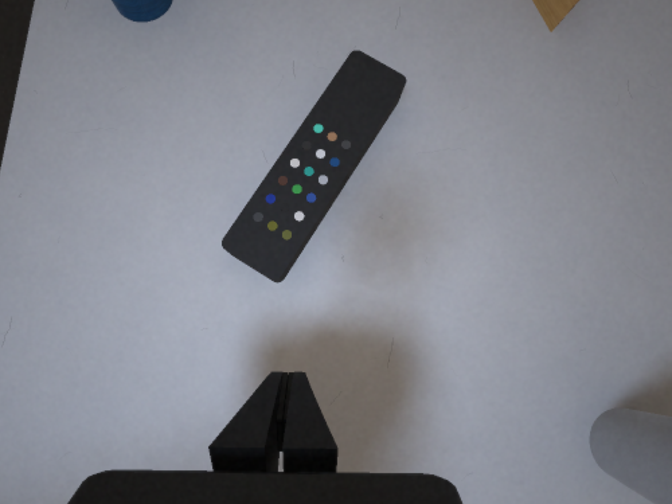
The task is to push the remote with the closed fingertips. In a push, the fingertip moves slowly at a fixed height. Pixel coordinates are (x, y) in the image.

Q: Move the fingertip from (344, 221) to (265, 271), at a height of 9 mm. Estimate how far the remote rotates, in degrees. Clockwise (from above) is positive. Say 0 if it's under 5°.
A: 10

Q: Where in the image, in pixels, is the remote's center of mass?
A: (317, 165)

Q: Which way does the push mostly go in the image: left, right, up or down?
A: left
